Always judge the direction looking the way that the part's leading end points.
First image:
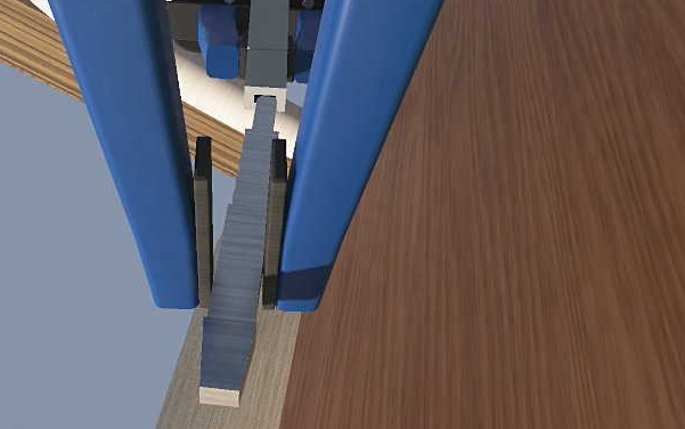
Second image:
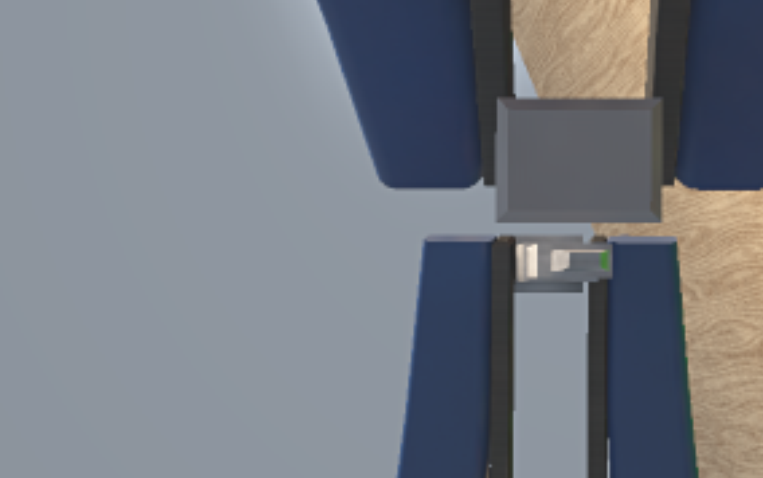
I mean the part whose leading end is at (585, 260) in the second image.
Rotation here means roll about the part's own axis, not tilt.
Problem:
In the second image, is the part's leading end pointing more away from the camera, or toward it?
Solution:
toward
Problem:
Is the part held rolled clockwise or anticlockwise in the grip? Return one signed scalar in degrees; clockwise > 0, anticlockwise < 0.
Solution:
+0.3
